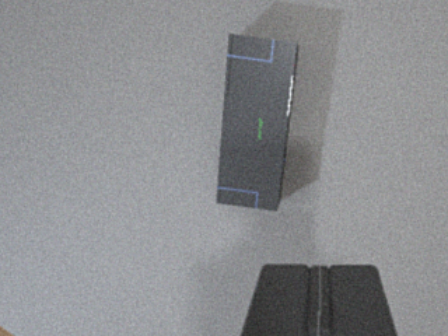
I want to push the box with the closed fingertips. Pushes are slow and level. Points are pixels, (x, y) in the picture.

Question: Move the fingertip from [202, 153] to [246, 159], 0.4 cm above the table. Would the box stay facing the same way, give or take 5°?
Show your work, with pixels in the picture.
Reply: In the picture, it goes mostly right.
The center of mass is at [257, 125].
The push's line passes below the center of mass.
Pushing right, below the center of mass, turns it counterclockwise.
Answer: No
